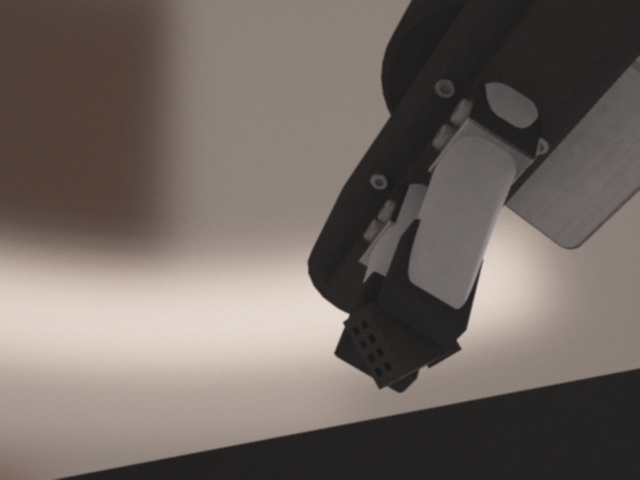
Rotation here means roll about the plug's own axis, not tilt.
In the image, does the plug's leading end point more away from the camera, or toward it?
Toward
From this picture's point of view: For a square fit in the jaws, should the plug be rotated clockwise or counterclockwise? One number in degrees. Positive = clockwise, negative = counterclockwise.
-10
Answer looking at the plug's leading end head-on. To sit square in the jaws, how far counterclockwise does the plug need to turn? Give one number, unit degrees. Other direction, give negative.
10
